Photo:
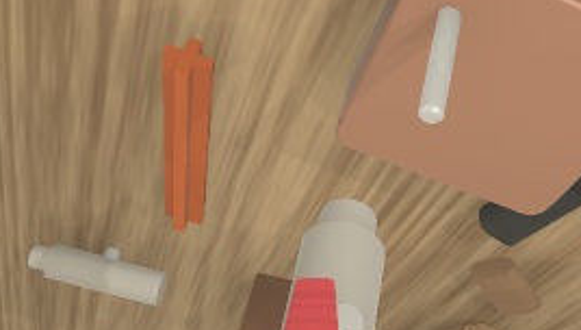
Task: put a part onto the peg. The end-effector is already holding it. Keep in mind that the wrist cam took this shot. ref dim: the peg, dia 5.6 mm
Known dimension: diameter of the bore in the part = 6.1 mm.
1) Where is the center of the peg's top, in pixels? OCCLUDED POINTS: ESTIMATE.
(430, 117)
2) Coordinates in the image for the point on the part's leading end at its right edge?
(376, 221)
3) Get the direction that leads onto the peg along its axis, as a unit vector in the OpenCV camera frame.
[0.17, -0.83, 0.53]
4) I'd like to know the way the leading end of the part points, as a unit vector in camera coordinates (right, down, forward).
[0.10, -0.77, 0.63]
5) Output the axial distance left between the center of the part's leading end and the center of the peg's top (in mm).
29 mm
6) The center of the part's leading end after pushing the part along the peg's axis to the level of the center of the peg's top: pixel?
(375, 110)
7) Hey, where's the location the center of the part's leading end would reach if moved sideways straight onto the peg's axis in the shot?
(409, 225)
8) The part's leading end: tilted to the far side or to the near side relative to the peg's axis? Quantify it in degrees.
far side, 6.6°
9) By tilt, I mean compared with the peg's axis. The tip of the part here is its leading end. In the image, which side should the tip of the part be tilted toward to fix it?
Right
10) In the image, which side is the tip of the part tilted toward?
Left
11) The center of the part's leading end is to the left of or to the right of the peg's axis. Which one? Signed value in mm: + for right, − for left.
-12
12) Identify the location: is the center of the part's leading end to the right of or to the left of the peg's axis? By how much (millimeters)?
left, 12 mm
